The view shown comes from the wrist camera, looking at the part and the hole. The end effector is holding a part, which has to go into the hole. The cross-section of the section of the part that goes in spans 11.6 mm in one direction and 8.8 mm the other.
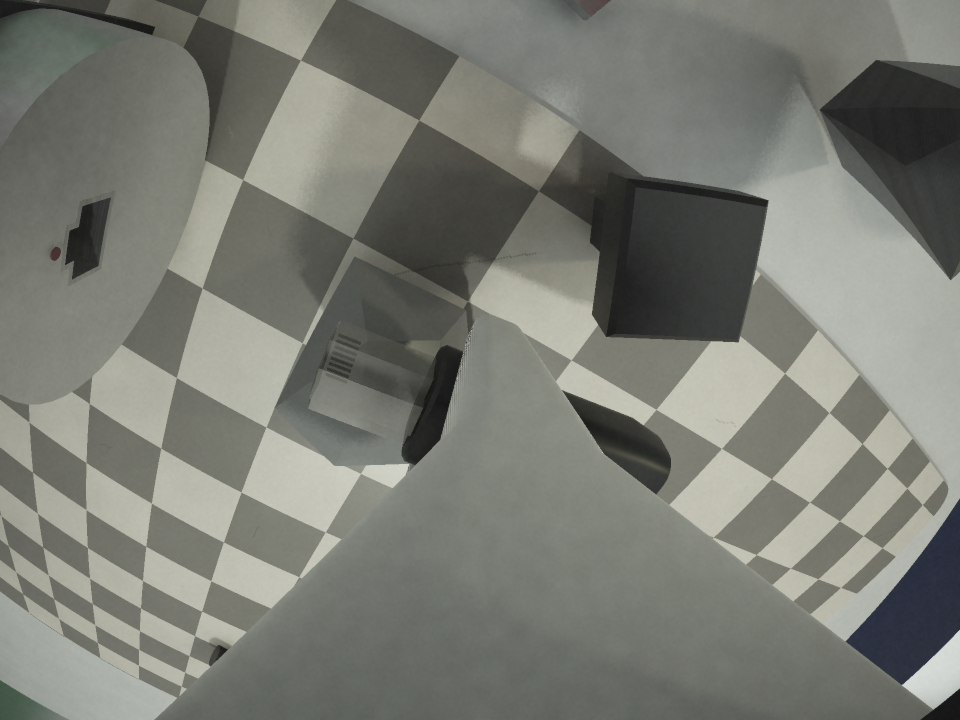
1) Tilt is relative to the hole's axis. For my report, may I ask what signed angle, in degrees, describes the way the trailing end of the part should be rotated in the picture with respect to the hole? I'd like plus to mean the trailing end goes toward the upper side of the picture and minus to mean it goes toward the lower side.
-3°
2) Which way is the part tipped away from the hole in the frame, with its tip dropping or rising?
dropping
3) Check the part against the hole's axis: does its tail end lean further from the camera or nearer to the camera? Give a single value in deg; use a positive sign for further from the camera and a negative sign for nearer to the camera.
-2
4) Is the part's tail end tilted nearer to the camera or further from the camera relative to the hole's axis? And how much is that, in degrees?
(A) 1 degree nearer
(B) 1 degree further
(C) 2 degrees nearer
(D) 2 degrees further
C
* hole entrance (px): [90, 237]
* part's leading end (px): [322, 363]
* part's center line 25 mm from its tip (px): [484, 424]
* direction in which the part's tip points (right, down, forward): [-0.91, -0.36, -0.20]
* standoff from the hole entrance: 43.5 mm
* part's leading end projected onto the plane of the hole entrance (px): [84, 246]
